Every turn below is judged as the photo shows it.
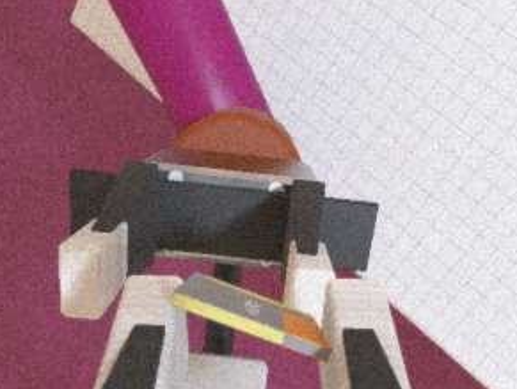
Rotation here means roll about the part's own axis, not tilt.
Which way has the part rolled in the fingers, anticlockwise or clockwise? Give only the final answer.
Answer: clockwise

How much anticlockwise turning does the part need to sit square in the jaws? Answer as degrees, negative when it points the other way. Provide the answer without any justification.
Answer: 20
